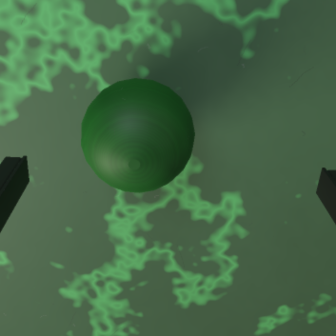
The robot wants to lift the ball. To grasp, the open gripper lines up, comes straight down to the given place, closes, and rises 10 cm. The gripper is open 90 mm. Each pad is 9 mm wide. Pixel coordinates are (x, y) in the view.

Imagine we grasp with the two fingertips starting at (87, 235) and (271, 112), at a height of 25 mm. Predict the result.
A finger catches its edge, and pushes it aside.
